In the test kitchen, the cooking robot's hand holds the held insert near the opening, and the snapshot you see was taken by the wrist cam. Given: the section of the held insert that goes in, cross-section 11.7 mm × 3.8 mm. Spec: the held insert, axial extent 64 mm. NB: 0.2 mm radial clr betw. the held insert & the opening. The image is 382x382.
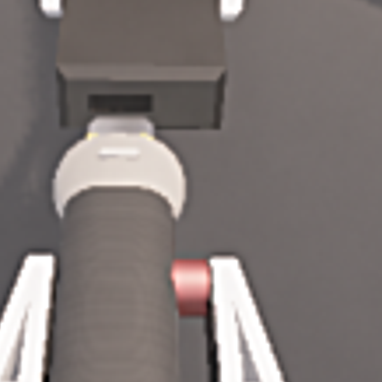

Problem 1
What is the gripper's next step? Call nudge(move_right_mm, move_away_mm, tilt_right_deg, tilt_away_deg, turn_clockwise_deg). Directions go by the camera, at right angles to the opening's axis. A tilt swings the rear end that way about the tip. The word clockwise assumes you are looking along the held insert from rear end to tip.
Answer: nudge(0.0, 0.0, 0, 0, 0)
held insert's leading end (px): (121, 122)
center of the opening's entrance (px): (121, 103)
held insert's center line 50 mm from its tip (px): (115, 343)
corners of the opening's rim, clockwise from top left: (89, 94), (153, 95), (152, 112), (90, 111)
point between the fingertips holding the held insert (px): (132, 274)
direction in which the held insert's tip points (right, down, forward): [-0.01, -0.72, 0.70]
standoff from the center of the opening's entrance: 6 mm
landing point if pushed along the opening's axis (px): (121, 103)
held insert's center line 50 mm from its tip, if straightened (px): (115, 343)
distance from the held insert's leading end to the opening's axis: 0 mm
